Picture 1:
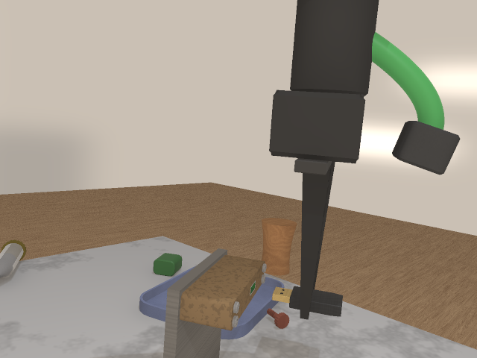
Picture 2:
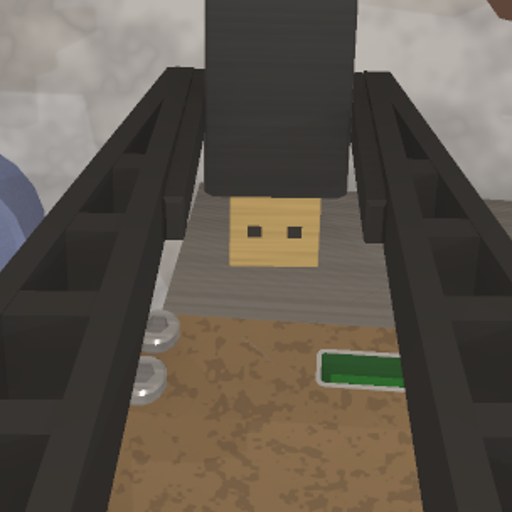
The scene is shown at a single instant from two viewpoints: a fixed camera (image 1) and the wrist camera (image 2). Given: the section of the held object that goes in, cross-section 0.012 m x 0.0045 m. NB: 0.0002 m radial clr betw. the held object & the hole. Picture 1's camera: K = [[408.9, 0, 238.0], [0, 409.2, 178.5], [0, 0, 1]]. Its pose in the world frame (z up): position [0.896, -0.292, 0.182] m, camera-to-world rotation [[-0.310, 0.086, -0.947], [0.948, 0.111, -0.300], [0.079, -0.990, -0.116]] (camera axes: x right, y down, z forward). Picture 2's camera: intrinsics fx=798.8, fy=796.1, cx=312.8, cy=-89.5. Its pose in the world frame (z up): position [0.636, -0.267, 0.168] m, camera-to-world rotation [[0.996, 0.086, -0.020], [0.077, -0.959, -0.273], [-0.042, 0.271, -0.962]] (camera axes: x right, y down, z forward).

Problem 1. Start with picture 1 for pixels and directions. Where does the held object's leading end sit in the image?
(273, 293)

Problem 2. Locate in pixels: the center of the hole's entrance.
(252, 288)

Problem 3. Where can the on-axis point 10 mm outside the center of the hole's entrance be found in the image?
(267, 290)

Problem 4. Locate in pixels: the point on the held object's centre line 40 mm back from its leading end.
(334, 304)

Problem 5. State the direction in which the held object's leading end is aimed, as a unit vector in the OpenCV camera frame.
[-0.96, -0.11, 0.26]

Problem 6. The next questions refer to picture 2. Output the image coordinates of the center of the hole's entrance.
(367, 370)

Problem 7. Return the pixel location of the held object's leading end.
(273, 256)

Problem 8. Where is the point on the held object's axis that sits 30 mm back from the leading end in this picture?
(279, 58)

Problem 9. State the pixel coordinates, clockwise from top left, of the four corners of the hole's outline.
(321, 352), (412, 358), (415, 388), (320, 382)

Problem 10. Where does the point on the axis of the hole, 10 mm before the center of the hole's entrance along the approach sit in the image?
(371, 308)

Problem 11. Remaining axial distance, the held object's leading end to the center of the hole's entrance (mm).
12 mm

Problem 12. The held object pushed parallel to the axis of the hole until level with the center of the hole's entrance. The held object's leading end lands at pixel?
(271, 327)

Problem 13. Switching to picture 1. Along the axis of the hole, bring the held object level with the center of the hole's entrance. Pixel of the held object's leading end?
(256, 290)

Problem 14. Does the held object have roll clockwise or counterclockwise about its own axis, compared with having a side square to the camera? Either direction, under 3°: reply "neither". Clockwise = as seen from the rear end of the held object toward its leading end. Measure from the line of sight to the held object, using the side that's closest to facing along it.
Counterclockwise

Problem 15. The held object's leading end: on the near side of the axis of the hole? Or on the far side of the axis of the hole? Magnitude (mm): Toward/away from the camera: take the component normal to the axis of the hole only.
Far side, 15 mm

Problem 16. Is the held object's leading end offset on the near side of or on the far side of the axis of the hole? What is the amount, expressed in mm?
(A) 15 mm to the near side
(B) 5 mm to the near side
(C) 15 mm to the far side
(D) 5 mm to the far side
C

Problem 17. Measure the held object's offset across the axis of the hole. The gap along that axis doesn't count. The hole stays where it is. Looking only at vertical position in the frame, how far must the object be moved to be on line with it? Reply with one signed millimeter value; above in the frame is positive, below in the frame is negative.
+1 mm

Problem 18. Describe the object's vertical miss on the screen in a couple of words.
Too far down

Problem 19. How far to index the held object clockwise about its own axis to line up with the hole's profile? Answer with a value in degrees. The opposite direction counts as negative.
4

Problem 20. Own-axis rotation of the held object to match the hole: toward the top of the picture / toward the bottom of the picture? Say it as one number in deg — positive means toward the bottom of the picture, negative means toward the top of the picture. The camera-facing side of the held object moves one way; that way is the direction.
-4
